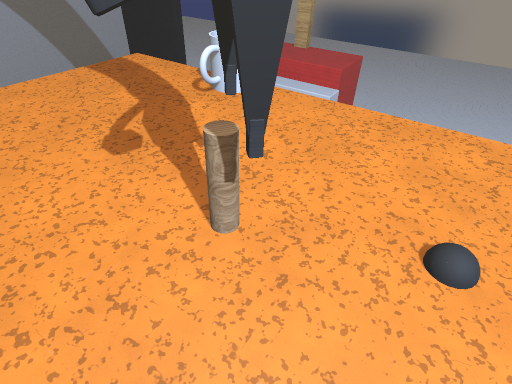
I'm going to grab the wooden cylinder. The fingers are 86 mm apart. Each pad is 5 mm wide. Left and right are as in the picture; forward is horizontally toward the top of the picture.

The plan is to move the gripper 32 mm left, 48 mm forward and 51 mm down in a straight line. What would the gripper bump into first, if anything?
The wooden cylinder
